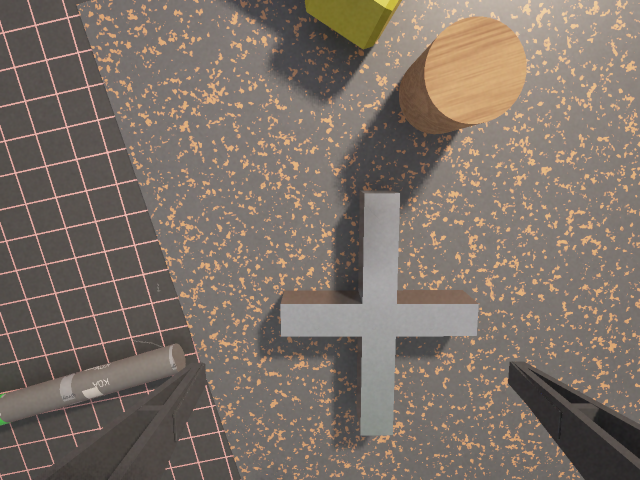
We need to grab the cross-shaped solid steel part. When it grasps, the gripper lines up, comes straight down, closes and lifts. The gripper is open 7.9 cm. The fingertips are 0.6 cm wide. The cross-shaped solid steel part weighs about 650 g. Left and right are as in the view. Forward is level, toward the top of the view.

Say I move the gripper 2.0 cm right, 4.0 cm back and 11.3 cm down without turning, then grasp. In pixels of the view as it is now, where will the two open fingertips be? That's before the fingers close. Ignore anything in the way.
(301, 343) and (448, 342)

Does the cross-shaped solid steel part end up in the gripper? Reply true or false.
true

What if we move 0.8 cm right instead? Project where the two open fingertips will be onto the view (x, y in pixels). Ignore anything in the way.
(237, 373) and (540, 372)

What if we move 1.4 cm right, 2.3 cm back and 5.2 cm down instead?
(280, 365) and (482, 365)
